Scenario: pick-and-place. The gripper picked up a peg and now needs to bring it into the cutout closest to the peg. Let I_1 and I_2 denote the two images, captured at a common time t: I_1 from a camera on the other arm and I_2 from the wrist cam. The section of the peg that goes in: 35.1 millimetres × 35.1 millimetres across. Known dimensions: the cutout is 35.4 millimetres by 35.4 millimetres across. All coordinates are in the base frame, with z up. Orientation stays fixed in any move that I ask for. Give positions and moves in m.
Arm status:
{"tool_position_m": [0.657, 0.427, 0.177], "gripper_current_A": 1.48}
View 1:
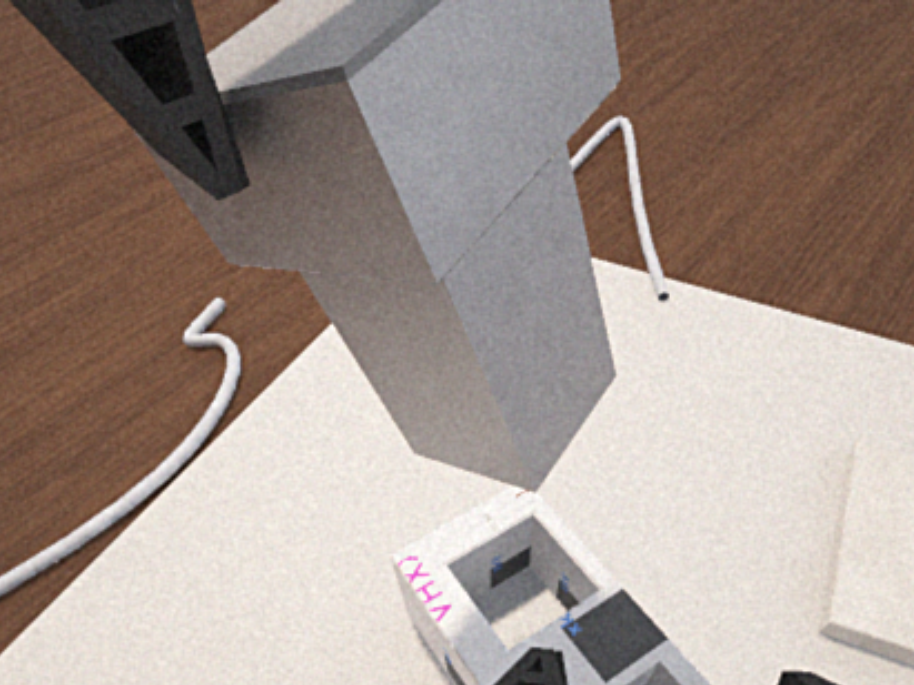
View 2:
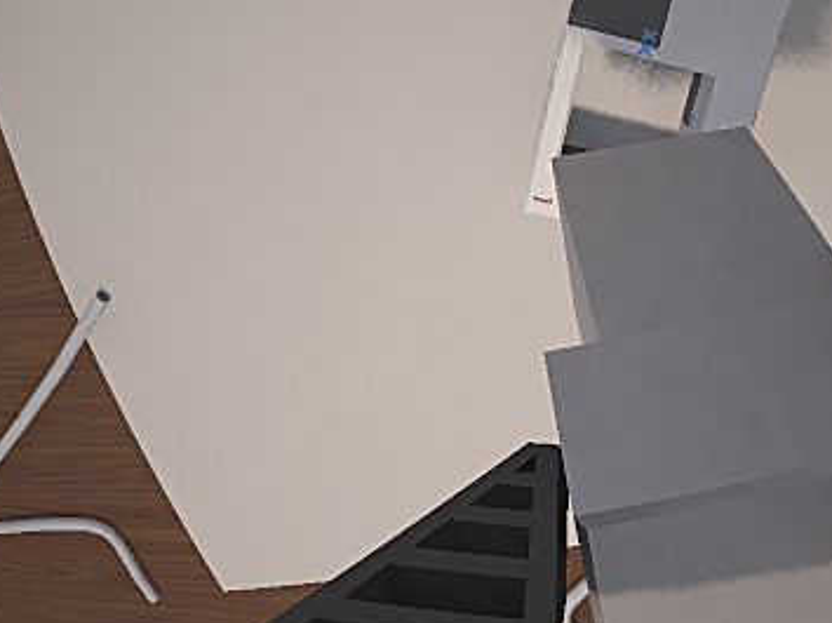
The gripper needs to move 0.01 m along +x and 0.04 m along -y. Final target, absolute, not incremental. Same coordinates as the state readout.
[0.667, 0.387, 0.177]
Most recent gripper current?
1.48 A
